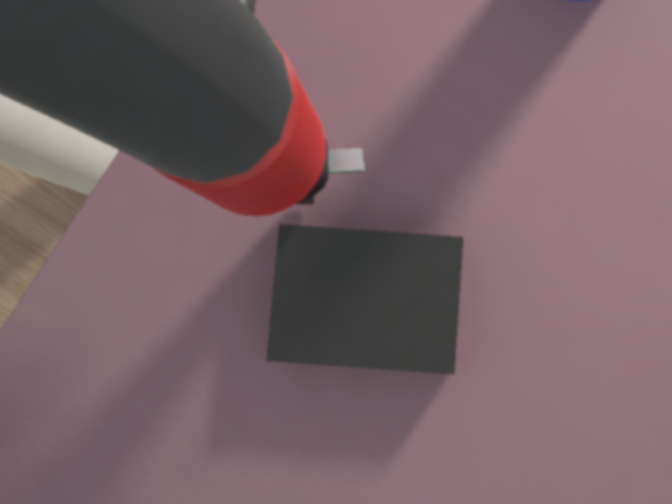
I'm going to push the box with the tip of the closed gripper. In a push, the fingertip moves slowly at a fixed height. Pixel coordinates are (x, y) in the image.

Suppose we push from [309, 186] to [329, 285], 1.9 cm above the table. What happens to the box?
It slides, and turns counterclockwise by about 20° (seen from above).
